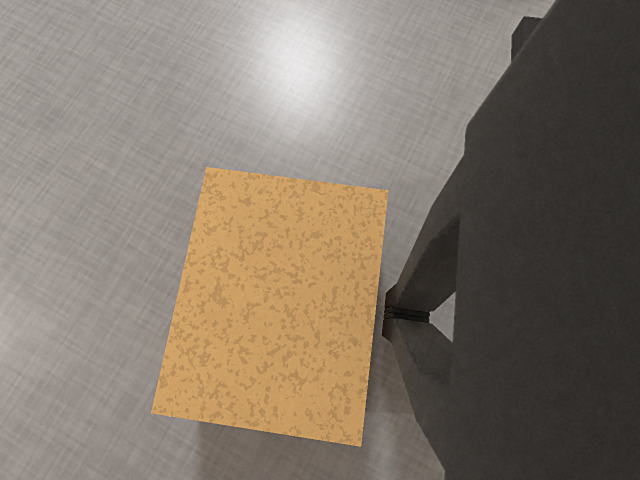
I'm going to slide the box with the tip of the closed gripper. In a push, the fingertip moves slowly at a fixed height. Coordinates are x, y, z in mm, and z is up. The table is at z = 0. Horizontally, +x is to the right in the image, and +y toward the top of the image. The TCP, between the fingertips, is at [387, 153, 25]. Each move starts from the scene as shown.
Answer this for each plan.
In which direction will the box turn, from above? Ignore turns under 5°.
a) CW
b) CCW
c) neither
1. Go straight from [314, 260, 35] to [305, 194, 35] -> b
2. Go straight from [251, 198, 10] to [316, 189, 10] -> a
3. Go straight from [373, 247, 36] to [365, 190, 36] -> a
